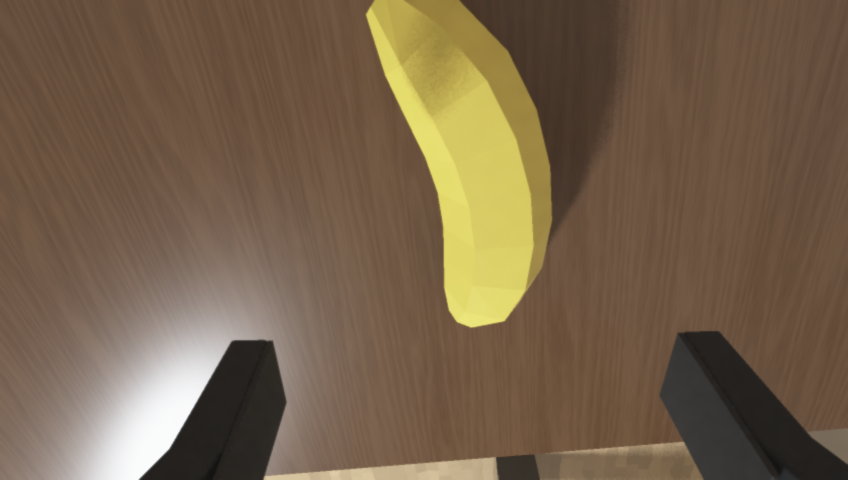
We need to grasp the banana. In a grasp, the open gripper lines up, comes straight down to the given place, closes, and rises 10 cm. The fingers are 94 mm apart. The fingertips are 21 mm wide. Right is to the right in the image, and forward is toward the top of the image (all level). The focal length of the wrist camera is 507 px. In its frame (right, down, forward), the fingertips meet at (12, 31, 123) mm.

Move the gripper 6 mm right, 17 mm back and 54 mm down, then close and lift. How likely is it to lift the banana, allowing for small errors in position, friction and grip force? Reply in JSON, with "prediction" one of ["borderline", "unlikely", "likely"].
{"prediction": "borderline"}

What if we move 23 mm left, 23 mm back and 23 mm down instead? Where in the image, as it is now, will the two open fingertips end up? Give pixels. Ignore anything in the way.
(232, 374) and (540, 368)

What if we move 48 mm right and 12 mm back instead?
(473, 407) and (843, 400)

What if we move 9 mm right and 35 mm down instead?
(338, 288) and (648, 282)

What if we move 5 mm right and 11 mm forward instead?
(294, 337) and (699, 329)

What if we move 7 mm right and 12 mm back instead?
(314, 406) and (683, 400)

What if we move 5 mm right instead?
(299, 371) and (686, 364)

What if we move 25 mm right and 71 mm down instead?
(395, 231) and (654, 226)
